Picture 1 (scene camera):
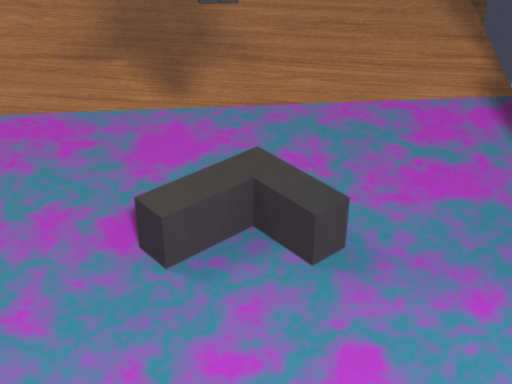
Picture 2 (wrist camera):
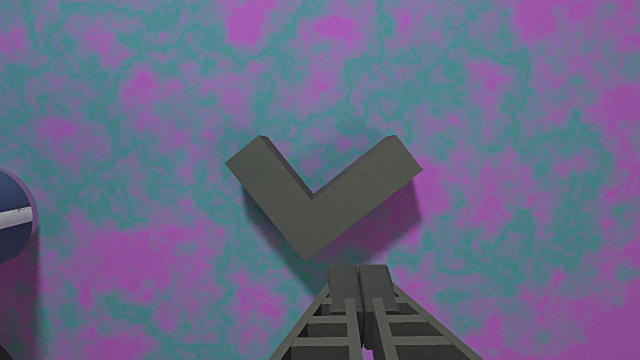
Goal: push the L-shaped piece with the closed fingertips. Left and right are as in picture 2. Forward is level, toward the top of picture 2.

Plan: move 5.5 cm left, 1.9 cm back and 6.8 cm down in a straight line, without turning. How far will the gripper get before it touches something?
All the way
